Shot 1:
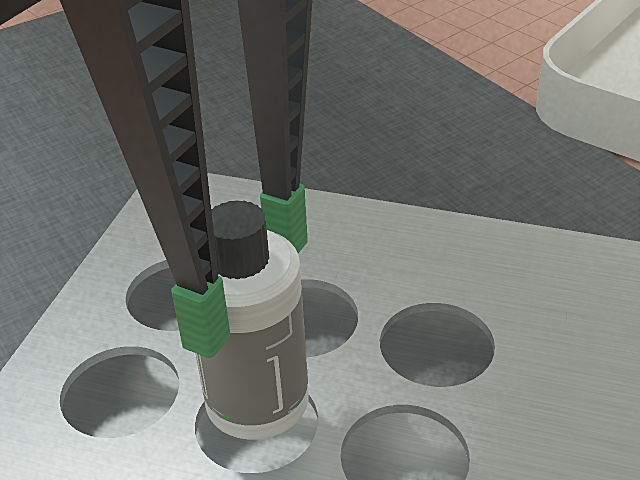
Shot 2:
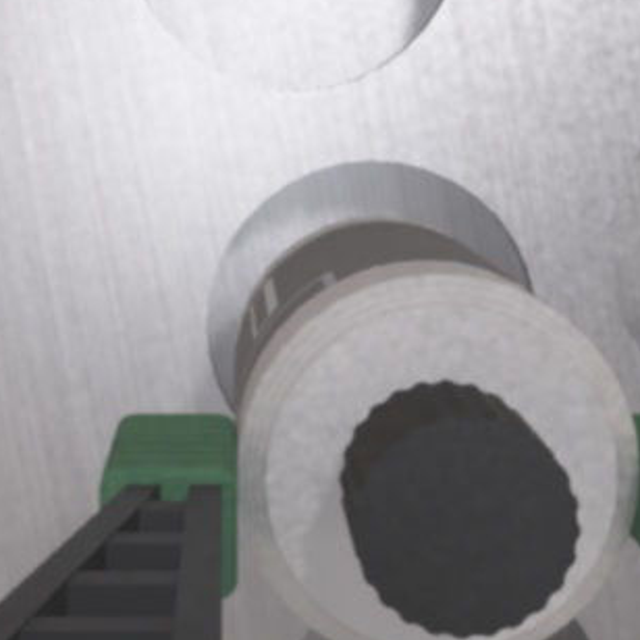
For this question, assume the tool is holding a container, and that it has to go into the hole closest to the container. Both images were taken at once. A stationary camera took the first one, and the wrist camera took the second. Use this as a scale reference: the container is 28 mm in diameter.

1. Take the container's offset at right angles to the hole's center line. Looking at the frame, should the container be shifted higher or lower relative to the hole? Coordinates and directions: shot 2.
Higher
